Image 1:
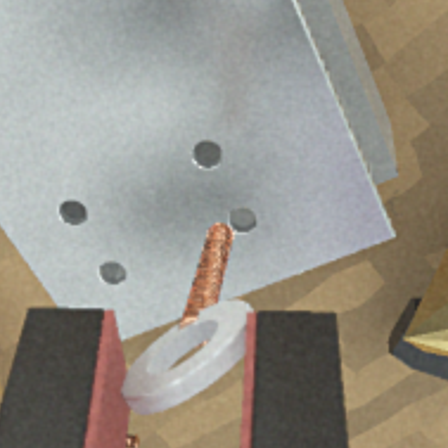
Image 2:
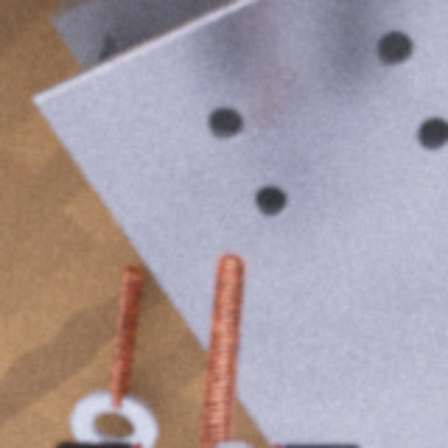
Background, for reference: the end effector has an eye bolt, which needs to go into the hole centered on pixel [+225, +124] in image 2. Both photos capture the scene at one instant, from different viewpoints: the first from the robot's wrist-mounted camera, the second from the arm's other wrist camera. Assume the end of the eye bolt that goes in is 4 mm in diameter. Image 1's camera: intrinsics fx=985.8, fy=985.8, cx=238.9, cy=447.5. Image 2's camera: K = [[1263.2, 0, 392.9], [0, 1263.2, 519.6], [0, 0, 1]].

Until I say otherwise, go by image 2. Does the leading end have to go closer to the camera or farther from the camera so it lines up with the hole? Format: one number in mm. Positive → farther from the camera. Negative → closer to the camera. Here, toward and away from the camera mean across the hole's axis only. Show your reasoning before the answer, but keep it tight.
Image 2: leading end at (231, 262), hole at (225, 124)
Image 1: leading end at (220, 234), hole at (242, 221)
Let g be the gap along the axis, d the offset away from image 2's camera, and s the offset to the right in image 2
s ≈ 4.6 mm
In image 2 it looks 16.7 mm out along the axis: 0.47 g + 0.88 d - 0.02 s = 16.7
In image 1 it looks 2.2 mm out along the axis: 0.5 g - 0.85 d - 0.16 s = 2.2
Solving: g = 20.1 mm, d = 8.4 mm
So: -8.4
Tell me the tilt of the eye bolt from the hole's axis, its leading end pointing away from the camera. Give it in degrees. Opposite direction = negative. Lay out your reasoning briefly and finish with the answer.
If it were straight, the eye bolt would be seen about 34° from end-on
It's seen about 44° from end-on
Its back end leans 44 - 34 = 10° farther from the camera, so its leading end points closer to the camera
So: -10
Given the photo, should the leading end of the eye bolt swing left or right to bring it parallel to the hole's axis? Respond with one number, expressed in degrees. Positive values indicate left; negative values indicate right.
-4
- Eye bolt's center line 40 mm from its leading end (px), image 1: (188, 353)
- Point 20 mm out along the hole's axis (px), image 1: (236, 286)
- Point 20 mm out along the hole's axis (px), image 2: (207, 199)
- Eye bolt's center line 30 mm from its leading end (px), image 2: (215, 442)
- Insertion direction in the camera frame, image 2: [0.02, -0.70, 0.71]
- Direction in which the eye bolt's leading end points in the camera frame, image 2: [-0.01, -0.82, 0.57]
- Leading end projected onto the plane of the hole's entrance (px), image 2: (246, 184)
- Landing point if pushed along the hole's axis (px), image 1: (227, 170)
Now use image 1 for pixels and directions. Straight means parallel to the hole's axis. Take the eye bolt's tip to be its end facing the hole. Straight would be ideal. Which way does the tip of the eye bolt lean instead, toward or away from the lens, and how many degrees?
Away from the lens, 11°
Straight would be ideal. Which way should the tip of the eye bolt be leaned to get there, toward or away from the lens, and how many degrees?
Toward the lens, 11°
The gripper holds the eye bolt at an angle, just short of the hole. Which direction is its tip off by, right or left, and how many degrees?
Right, 3 degrees
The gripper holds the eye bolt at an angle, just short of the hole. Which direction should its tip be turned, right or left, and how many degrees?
Left, 3 degrees
